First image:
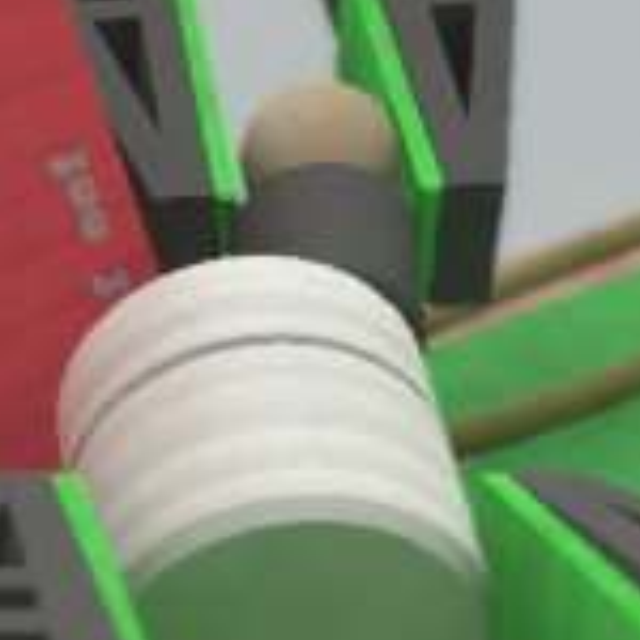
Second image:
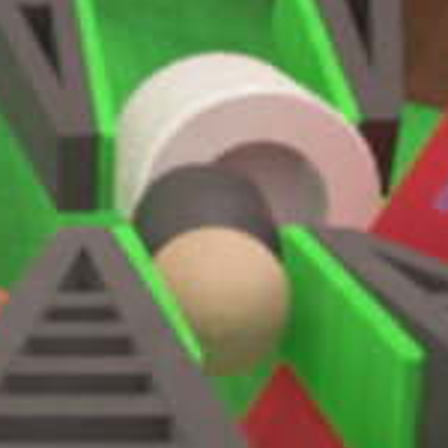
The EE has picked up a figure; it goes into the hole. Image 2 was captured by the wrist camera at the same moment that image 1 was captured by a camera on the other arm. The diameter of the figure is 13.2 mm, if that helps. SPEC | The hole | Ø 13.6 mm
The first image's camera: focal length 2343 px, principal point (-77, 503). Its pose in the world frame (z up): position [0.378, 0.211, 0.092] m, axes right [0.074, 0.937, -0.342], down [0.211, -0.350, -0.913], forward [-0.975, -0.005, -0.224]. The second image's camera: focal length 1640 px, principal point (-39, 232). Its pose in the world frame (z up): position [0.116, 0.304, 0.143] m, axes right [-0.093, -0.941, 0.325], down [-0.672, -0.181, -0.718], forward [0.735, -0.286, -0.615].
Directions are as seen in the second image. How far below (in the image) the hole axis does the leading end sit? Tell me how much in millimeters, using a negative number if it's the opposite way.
0.5
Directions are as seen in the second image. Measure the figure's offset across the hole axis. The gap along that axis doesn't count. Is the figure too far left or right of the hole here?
left
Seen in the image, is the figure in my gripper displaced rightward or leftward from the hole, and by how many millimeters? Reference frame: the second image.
Leftward, 6.6 mm
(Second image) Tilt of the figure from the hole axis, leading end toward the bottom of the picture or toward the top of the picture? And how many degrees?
0°
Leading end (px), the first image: (326, 350)
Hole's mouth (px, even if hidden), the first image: (239, 403)
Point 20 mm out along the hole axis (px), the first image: (203, 230)
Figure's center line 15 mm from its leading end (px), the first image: (321, 225)
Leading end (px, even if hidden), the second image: (201, 230)
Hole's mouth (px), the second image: (259, 209)
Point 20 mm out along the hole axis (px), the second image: (308, 264)
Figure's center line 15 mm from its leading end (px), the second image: (209, 273)
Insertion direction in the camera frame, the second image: [-0.03, -0.24, 0.97]
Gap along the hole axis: 6.0 mm
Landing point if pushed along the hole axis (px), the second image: (190, 215)
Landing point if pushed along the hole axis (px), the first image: (341, 406)
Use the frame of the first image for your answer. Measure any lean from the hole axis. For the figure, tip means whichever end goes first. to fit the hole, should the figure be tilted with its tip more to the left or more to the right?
right
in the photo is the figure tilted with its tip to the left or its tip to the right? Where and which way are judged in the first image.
left
